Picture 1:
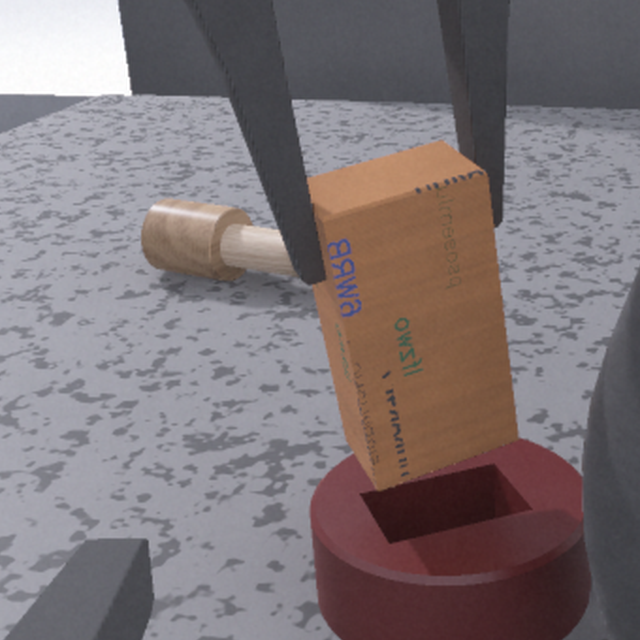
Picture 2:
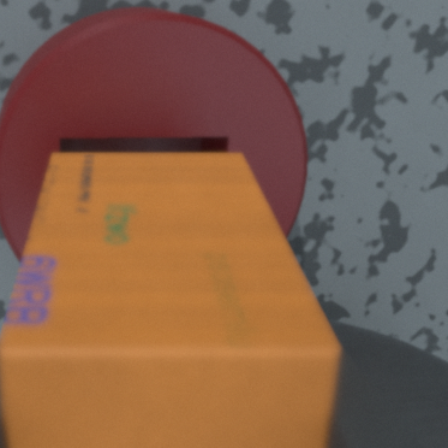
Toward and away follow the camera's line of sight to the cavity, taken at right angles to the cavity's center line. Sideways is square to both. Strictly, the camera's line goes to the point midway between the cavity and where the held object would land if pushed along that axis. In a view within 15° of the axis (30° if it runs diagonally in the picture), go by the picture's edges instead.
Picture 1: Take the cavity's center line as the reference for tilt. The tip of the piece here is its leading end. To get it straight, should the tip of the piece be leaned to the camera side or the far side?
Lean it 6.6° to the camera side.

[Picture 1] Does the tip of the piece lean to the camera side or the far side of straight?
It leans to the far side, by 6.6°.

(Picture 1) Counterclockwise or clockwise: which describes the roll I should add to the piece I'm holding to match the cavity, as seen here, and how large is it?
Clockwise, 1.6°.

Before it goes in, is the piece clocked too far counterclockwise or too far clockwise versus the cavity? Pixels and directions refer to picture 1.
counterclockwise

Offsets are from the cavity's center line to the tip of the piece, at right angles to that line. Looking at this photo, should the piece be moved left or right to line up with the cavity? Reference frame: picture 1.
It should be moved right.

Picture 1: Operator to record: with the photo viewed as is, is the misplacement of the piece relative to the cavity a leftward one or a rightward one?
Leftward

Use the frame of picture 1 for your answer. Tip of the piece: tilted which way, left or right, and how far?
5.9° to the right

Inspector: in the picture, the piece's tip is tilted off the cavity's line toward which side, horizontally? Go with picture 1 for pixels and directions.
Right

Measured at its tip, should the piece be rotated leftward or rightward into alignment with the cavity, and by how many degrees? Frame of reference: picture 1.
Leftward, 5.9°
